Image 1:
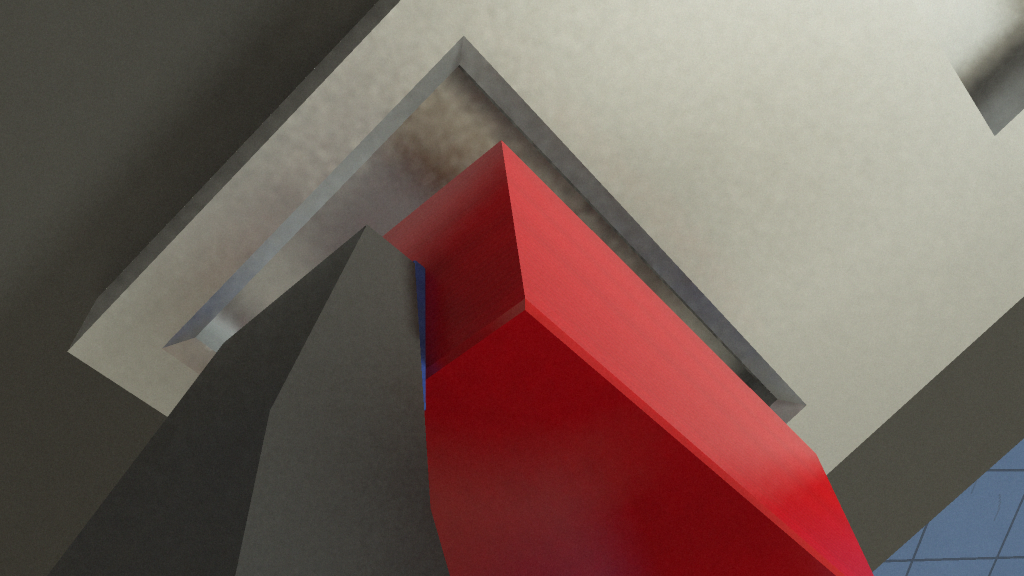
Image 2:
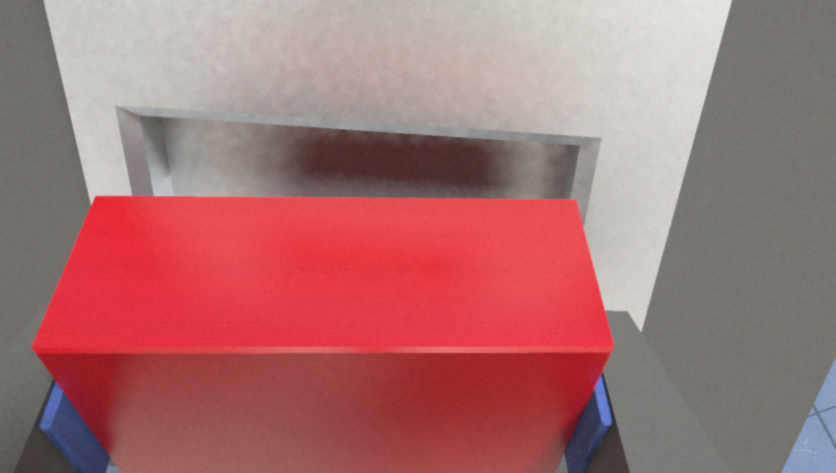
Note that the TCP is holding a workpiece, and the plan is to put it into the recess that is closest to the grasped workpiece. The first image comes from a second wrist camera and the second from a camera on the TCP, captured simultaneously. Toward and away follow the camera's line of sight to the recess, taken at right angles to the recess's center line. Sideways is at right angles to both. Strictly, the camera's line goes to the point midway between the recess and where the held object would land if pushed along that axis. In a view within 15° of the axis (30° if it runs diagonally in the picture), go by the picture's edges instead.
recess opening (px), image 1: (522, 380)
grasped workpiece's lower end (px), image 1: (548, 409)
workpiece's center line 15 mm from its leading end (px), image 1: (568, 537)
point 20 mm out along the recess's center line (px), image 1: (579, 487)
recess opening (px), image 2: (355, 260)
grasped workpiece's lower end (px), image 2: (346, 287)
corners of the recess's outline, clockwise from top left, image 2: (132, 120), (582, 151), (540, 377), (174, 347)
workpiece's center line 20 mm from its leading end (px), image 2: (337, 432)
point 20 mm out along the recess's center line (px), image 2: (328, 355)
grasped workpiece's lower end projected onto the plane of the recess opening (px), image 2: (355, 255)
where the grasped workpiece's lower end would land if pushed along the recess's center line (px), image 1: (528, 374)

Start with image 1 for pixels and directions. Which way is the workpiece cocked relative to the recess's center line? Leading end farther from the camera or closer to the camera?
closer

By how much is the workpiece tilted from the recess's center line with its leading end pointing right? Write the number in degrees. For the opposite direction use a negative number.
15

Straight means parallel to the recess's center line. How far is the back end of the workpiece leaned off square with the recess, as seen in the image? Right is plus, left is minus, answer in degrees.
-15°

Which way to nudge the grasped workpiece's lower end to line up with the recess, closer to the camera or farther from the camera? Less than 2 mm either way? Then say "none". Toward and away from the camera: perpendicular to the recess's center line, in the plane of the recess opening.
none

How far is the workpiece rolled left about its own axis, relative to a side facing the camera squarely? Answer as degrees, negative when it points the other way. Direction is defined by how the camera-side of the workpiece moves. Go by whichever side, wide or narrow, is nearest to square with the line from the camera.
33

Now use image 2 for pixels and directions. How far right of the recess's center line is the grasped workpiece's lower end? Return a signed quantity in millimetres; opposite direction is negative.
-0.2

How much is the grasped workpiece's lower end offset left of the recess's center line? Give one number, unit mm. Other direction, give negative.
0.2

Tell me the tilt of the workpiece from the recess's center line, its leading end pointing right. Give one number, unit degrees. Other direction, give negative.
-10

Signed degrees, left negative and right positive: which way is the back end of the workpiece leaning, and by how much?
+10°

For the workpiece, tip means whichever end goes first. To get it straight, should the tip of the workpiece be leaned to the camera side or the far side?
Lean it 16° to the far side.
